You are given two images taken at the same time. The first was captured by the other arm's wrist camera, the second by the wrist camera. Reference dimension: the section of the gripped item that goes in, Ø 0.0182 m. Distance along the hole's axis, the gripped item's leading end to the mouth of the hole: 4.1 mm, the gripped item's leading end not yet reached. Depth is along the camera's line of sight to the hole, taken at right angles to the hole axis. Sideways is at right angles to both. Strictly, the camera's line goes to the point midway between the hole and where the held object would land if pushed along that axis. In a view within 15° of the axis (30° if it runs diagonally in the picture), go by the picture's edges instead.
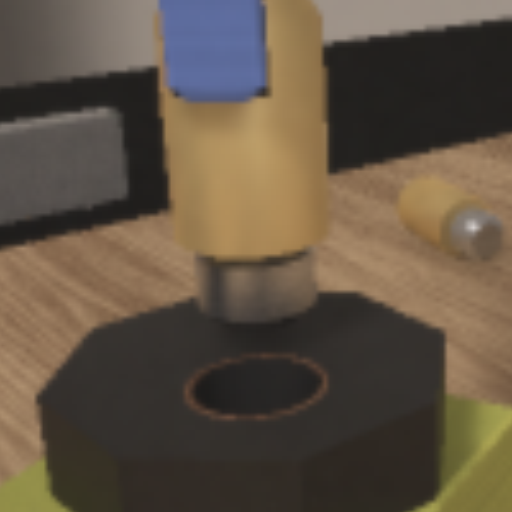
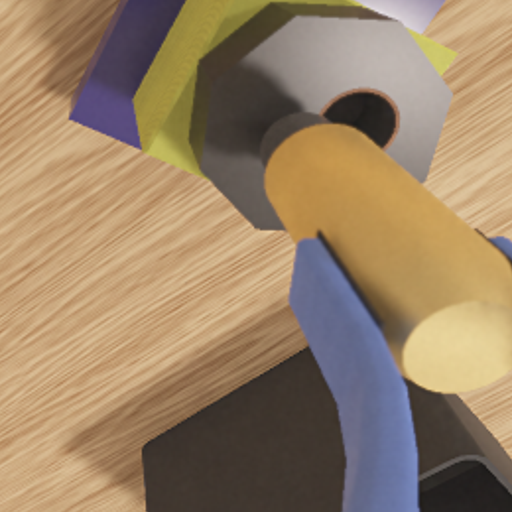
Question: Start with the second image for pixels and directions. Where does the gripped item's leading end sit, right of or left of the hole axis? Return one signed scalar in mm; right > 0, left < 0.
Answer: -13
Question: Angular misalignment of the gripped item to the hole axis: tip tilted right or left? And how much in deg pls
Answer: 0°
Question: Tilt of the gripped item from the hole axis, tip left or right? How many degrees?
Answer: 0°
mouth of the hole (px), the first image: (257, 385)
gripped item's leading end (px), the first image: (259, 314)
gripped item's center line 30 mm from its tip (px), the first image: (246, 129)
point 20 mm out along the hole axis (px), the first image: (247, 257)
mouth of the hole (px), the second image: (356, 127)
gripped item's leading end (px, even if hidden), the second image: (294, 142)
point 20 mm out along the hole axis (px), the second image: (408, 172)
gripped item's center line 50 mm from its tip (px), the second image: (444, 323)
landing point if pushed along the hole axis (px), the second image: (288, 134)
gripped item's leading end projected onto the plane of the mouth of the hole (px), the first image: (260, 338)
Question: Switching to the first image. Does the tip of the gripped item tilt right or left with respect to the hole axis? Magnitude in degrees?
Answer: 0°
